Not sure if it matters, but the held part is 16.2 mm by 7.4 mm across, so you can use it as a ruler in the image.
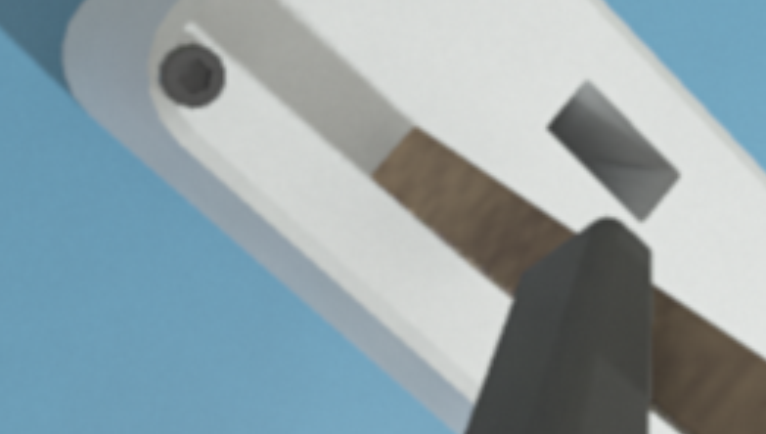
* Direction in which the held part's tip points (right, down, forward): [-0.45, -0.26, 0.86]
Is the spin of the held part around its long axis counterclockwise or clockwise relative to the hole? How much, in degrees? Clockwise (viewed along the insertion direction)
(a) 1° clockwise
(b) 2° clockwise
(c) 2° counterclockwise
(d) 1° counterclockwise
c
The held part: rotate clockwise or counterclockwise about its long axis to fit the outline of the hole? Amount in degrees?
2° clockwise
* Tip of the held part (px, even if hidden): (443, 196)
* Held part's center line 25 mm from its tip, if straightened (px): (539, 223)
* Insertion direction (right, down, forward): [-0.47, -0.11, 0.88]
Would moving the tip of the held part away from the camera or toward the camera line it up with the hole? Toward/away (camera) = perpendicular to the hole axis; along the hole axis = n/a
Away
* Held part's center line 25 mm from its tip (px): (533, 263)
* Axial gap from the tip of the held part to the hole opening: 2.9 mm
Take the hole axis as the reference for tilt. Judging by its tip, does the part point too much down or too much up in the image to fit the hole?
up
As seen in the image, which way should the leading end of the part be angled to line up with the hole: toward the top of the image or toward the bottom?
bottom
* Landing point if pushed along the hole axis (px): (434, 194)
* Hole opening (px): (614, 152)
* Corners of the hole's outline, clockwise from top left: (587, 76), (683, 175), (641, 225), (543, 128)
